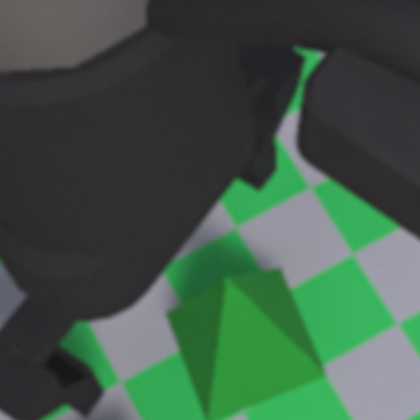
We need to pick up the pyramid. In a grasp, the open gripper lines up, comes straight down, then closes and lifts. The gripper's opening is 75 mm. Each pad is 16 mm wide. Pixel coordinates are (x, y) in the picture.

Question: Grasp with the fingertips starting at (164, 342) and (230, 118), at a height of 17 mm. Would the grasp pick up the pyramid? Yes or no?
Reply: No
